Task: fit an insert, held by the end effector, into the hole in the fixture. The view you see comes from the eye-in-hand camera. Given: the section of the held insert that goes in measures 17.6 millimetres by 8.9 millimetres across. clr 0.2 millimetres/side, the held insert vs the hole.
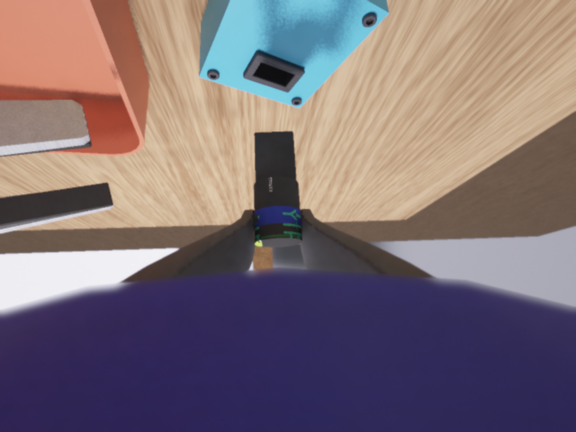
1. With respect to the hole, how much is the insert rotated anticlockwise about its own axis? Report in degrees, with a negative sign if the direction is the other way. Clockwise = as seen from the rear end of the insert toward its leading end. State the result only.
+28
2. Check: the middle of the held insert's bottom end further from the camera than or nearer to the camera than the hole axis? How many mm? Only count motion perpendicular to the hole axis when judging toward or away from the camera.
further, 3 mm
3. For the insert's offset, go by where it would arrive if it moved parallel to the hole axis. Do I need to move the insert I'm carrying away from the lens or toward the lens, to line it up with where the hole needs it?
I need to move it toward the lens.
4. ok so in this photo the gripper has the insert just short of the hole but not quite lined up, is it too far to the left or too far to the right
too far to the left
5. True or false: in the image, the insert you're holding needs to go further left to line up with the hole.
False
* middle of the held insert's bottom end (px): x=273, y=136
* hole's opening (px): x=274, y=75
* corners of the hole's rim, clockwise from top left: x=261, y=62, x=295, y=75, x=285, y=87, x=252, y=76
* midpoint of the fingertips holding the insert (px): x=277, y=228
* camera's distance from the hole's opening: 16.6 cm
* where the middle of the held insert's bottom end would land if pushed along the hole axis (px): x=271, y=79
